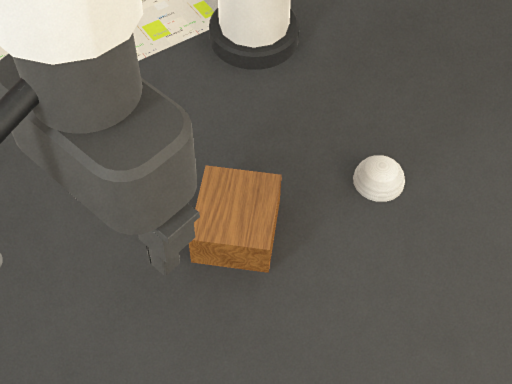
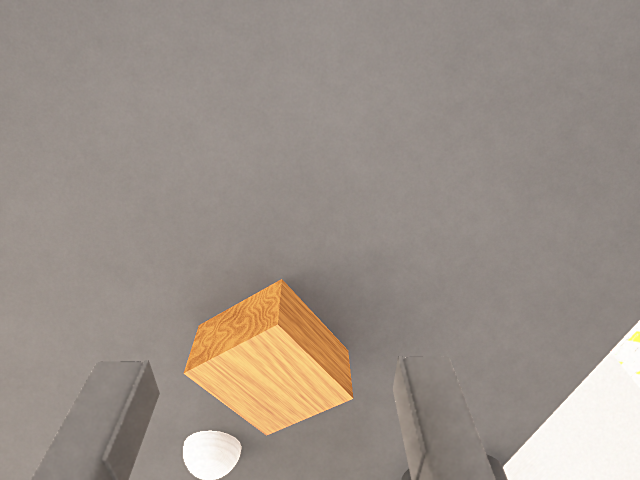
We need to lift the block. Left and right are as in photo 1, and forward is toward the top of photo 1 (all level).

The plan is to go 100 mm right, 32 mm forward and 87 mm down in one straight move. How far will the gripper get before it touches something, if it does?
About 106 mm
